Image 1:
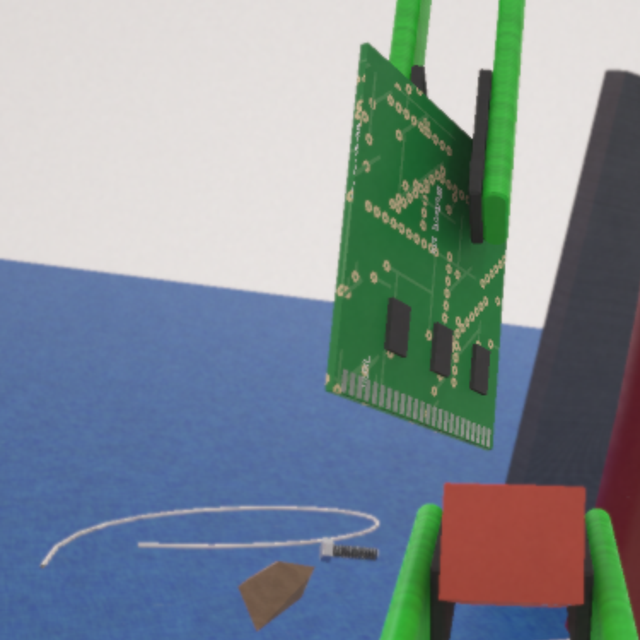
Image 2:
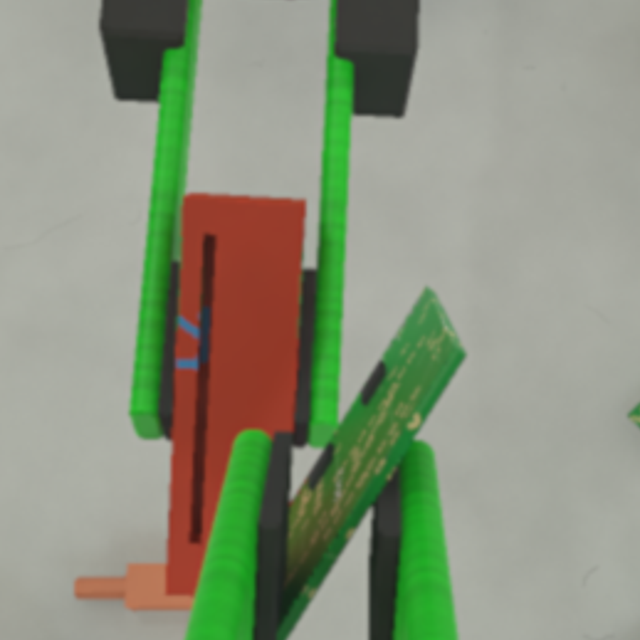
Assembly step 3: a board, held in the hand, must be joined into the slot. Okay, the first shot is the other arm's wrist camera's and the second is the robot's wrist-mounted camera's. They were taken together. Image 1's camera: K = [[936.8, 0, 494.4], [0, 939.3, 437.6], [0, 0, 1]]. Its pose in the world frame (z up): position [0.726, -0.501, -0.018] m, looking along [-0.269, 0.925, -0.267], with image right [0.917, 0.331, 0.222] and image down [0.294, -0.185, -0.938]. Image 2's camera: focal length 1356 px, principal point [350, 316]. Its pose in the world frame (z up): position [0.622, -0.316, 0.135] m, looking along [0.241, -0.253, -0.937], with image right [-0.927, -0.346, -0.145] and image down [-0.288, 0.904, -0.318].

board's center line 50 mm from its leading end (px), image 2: [338, 523]
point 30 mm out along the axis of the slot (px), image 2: [186, 432]
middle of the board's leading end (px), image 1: [419, 424]
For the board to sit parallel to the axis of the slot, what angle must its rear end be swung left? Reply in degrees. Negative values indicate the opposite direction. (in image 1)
2
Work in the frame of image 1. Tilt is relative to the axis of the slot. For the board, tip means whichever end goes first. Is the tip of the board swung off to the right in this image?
No.
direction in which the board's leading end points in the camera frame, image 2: [0.00, -0.13, 0.99]
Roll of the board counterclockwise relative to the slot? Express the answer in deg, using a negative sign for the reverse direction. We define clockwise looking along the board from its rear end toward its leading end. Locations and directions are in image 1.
-28
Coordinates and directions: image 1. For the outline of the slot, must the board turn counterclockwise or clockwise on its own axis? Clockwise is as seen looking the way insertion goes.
counterclockwise
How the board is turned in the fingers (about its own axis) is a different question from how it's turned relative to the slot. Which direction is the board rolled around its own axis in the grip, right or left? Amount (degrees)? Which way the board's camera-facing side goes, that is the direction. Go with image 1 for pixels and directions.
left, 28 degrees
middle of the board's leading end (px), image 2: [342, 429]
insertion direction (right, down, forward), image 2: [-0.03, -0.14, 0.99]
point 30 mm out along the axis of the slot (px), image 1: [547, 340]
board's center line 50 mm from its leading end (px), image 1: [441, 161]
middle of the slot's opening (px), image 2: [202, 391]
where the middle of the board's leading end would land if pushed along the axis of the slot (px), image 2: [339, 409]
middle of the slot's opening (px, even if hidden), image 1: [544, 510]
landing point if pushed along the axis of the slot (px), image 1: [415, 507]
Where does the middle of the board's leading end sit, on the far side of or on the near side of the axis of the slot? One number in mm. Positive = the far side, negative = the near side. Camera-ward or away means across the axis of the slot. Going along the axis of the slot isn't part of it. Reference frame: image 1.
2.6
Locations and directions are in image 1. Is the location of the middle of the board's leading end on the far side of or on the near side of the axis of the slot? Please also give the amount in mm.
far side, 2.6 mm
